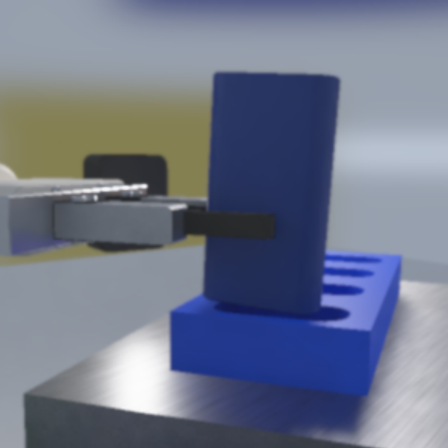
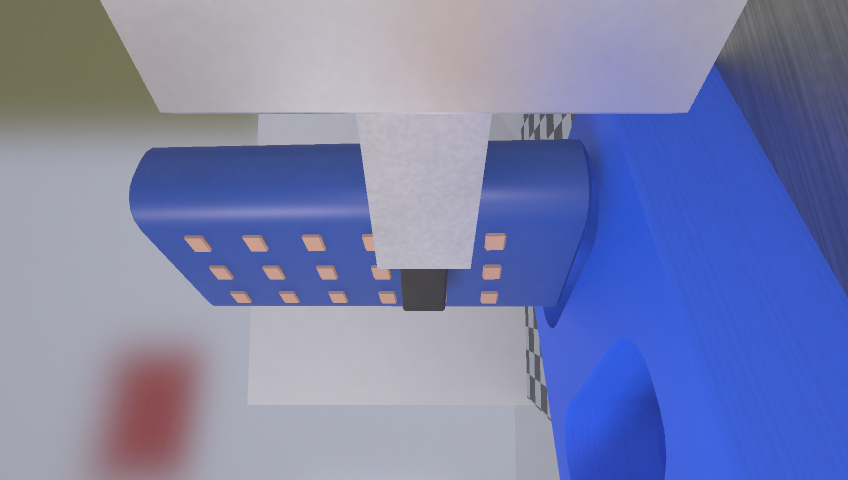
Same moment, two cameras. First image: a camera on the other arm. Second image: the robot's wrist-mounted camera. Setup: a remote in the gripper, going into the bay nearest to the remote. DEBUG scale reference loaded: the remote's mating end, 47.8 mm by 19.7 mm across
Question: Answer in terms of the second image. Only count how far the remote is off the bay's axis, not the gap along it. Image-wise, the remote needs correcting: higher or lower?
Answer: Lower

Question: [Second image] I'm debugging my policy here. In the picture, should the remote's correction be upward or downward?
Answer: Downward

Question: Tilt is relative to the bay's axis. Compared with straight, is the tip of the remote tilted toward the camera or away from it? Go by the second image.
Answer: The tip is tilted 3.9° toward the camera.

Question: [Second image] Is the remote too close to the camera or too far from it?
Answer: Too close

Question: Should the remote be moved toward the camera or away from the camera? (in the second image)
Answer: away from the camera
